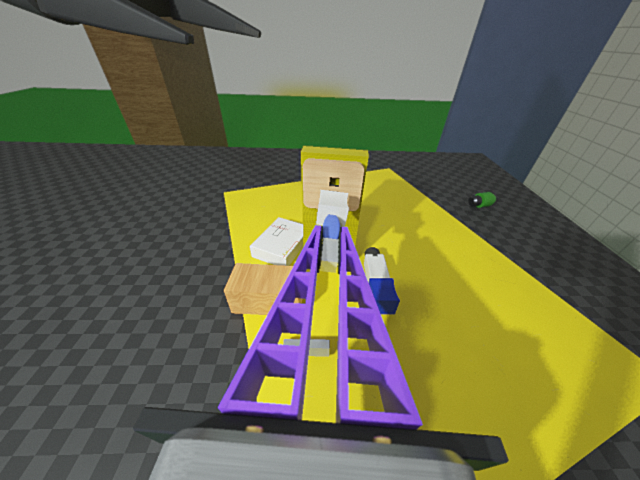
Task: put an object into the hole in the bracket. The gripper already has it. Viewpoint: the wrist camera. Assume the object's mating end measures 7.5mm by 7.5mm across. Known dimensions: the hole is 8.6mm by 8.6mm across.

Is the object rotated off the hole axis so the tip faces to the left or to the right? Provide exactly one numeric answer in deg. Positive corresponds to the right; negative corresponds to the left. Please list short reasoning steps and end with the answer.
Tip at [333, 195]
50 mm back along its center line: [330, 238]
If it were straight, that would be at [327, 236]
The difference has a component of 3.1 px to the right
At about 1.62 px/mm, that's 3.1 / 1.62 = 1.9 mm
Its back end leans asin(1.9 / 50) = 2° that way, so its tip points to the left
Final answer: -2
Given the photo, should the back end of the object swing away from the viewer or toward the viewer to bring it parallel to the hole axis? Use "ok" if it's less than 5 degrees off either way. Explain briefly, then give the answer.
Tip at [333, 195]
50 mm back along its center line: [330, 238]
If it were straight, that would be at [327, 236]
The difference has a component of 2.0 px away from the viewer
At about 1.24 px/mm, that's 2.0 / 1.24 = 1.6 mm
Its back end leans asin(1.6 / 50) = 2° that way, so its tip points toward the viewer
Final answer: ok
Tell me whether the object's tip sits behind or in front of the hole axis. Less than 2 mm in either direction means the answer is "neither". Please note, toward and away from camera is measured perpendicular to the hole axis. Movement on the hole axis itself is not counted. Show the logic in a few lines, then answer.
Tip at [333, 195], hole at [334, 182]
Gap along the axis ≈ 23.7 mm
Pushed straight in, it lands at [335, 180]
Its miss has a component of 1.3 px toward the viewer
Scale that way ≈ 1.08 px/mm
Offset = 1.3 / 1.08 = 1.2 mm
Final answer: neither
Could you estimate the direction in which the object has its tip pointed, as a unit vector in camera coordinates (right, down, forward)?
[0.06, -0.66, 0.75]
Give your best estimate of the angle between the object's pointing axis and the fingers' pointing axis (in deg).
0 degrees
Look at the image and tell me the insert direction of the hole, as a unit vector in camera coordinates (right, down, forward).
[0.10, -0.63, 0.77]
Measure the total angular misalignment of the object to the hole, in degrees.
3 degrees
